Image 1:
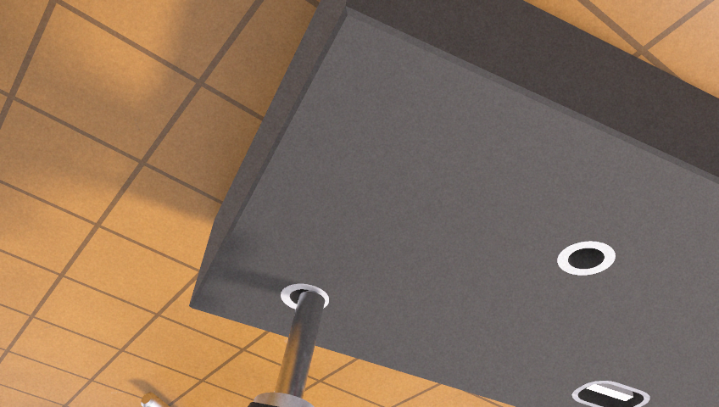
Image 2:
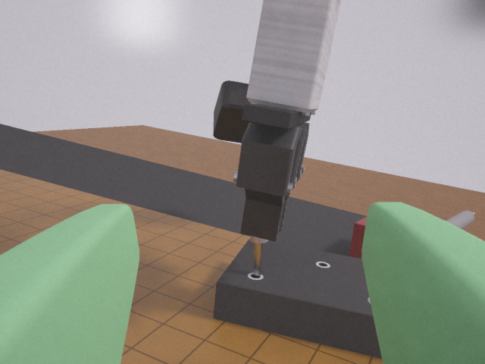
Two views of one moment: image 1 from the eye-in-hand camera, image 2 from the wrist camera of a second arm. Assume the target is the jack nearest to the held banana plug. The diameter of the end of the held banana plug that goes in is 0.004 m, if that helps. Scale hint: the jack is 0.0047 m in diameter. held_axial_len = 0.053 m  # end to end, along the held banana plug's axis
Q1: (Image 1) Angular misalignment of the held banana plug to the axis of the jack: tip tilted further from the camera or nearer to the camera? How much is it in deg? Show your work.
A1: If it were straight, the held banana plug would be seen about 57° from end-on
It's seen about 58° from end-on
Its tail end leans 58 - 57 = 1° further from the camera, so its tip points nearer to the camera
Answer: Nearer, 1°
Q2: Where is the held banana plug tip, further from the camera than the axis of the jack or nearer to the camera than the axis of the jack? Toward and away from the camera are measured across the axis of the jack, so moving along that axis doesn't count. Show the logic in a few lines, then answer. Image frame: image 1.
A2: Image 1: tip at x=312, y=295, jack at x=304, y=297
Image 2: tip at x=257, y=274, jack at x=255, y=276
Let g be the gap along the axis, d the offset away from image 1's camera, and s the offset to the right in image 1
s ≈ 1.2 mm
In image 1 it looks -0.5 mm out along the axis: 0.84 g + 0.55 d = -0.5
In image 2 it looks 0.9 mm out along the axis: 0.9 g - 0.43 d + 0.05 s = 0.9
Solving: g = 0.3 mm, d = -1.3 mm
Answer: Nearer
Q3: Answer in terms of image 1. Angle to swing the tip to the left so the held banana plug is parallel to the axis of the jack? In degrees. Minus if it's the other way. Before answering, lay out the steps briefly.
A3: Tip at x=312, y=295
10 mm back along its center line: x=298, y=354
If it were straight, that would be at x=304, y=354
The difference has a component of 5.5 px to the left
At about 7.04 px/mm, that's 5.5 / 7.04 = 0.8 mm
Its tail end leans asin(0.8 / 10) = 5° that way, so its tip points to the right
Answer: 5
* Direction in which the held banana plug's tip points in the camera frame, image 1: [0.16, -0.75, 0.65]
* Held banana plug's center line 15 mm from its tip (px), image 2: x=258, y=245
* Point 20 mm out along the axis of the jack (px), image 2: x=260, y=236
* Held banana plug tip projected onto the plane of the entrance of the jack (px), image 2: x=257, y=275
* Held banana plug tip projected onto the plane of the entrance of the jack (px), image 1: x=313, y=294
